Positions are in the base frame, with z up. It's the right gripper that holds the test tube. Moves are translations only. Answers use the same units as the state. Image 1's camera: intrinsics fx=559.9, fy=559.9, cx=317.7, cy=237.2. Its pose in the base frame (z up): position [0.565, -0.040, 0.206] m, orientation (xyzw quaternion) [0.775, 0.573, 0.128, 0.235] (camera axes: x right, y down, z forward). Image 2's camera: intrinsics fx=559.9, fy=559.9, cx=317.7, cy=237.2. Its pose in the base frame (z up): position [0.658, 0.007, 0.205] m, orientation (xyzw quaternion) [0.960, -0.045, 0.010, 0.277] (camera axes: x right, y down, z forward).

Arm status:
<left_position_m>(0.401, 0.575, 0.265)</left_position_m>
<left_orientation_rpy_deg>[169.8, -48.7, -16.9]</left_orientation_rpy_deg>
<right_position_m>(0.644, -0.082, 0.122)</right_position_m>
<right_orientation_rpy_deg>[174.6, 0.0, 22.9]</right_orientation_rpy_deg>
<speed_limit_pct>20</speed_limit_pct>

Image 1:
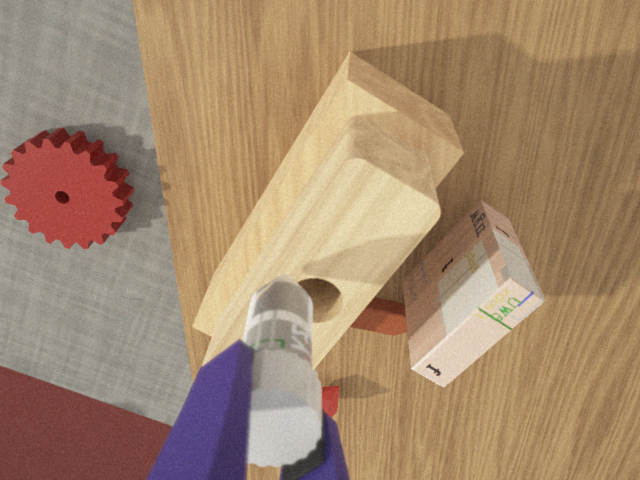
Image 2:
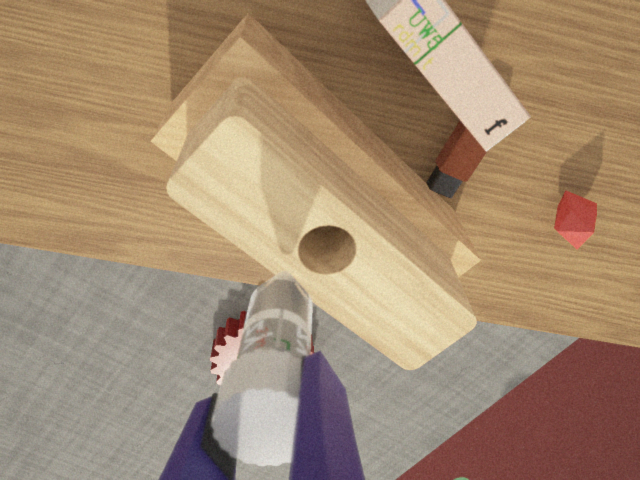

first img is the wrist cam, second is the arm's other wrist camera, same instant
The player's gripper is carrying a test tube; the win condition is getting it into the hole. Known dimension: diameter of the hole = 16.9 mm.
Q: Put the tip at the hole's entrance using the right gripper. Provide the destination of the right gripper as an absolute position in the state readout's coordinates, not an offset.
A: (0.657, -0.077, 0.117)
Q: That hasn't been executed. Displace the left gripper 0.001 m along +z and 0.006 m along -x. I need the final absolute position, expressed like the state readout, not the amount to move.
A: (0.395, 0.575, 0.266)
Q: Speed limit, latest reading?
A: 20%
